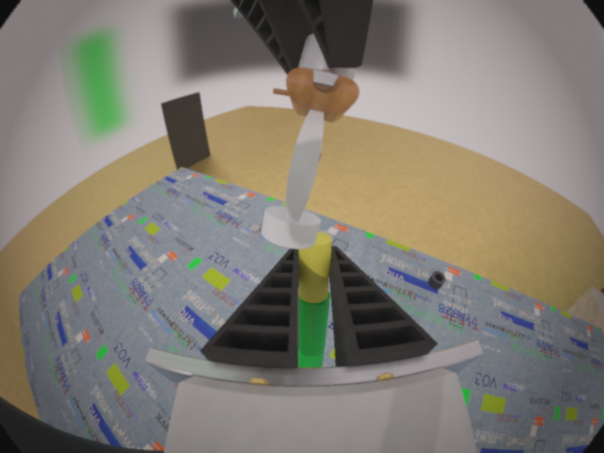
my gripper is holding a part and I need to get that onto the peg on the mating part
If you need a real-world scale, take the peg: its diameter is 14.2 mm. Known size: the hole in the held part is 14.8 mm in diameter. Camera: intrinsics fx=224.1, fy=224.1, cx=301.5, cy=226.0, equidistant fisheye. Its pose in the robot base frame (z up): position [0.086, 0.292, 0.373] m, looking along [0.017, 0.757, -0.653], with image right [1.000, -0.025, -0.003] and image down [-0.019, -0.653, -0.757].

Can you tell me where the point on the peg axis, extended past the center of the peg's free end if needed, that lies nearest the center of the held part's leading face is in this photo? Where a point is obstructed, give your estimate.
(315, 221)

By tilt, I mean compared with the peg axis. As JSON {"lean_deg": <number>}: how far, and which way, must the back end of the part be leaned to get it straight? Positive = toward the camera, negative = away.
{"lean_deg": 3}

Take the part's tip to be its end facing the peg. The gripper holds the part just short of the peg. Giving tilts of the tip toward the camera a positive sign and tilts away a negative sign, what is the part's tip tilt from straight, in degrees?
+3°

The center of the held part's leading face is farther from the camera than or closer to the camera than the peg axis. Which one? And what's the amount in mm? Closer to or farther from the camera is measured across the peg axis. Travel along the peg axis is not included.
16.1 mm closer

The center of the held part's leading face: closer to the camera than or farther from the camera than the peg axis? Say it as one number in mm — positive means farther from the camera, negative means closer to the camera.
-16.1

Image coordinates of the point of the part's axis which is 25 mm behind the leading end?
(304, 166)

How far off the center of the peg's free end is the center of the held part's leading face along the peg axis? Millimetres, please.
7.5 mm

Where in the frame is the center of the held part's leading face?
(288, 236)

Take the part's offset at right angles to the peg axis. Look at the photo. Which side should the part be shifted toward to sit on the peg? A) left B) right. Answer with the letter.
B

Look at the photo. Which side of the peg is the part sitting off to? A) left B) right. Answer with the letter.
A

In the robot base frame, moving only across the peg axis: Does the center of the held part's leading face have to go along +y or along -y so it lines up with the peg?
+y

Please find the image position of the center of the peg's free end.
(315, 237)

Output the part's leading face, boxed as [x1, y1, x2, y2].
[261, 226, 314, 249]

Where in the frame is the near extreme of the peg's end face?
(316, 245)

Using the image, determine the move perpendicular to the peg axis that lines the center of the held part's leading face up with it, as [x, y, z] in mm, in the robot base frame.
[10.9, 14.7, -5.4]

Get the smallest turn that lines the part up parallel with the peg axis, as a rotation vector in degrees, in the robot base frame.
[2, -12, 4]

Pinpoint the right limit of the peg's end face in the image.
(331, 238)

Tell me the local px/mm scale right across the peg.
2.3

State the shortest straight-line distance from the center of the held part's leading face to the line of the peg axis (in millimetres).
19.1
